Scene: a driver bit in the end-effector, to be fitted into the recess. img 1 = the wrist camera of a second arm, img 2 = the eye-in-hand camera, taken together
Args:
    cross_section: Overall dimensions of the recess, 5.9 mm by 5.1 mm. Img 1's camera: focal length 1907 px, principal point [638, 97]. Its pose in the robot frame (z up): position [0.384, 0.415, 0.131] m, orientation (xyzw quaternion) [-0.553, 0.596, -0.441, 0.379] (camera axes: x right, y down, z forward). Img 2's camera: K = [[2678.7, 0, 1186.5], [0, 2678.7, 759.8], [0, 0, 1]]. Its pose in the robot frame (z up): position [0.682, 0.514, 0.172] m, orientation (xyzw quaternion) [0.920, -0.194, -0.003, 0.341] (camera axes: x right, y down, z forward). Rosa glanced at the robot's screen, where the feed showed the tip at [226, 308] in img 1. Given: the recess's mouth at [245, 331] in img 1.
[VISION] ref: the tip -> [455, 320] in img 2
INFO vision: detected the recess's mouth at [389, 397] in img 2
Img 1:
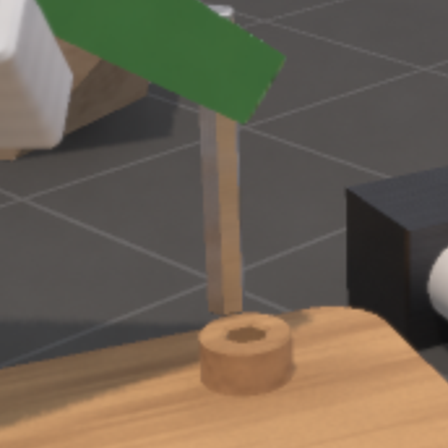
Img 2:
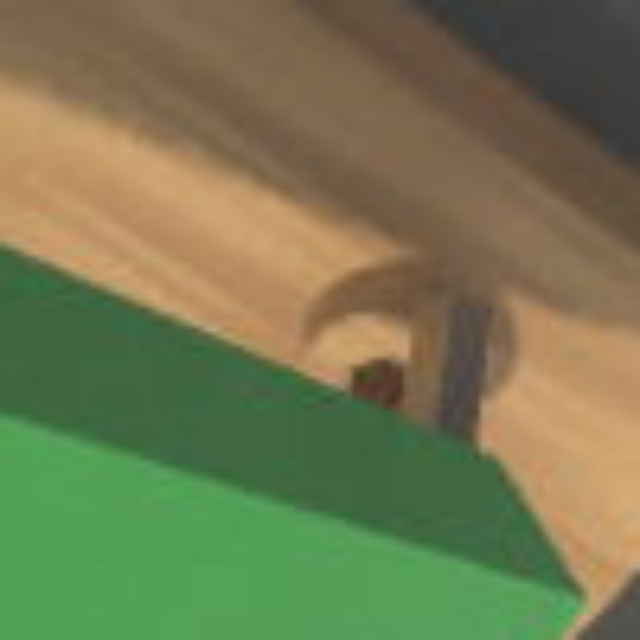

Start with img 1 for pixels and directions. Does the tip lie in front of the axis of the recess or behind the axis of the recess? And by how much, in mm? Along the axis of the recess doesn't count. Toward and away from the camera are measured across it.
behind, 7.1 mm

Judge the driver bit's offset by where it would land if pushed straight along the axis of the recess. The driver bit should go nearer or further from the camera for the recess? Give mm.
Nearer, 7.1 mm.

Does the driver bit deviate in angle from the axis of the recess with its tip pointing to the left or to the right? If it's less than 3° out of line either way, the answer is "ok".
ok
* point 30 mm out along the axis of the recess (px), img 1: [238, 118]
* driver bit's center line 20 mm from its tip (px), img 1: [220, 170]
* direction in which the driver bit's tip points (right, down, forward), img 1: [-0.03, 0.95, 0.31]
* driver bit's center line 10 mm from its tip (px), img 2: [443, 401]
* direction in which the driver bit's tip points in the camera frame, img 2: [-0.14, -0.62, 0.77]
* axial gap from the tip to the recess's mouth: 0.2 mm
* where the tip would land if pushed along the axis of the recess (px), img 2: [456, 319]
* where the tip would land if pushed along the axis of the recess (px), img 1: [226, 310]

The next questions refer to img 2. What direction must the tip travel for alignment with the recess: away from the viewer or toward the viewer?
away

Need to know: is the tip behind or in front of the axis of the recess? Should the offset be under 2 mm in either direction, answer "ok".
in front
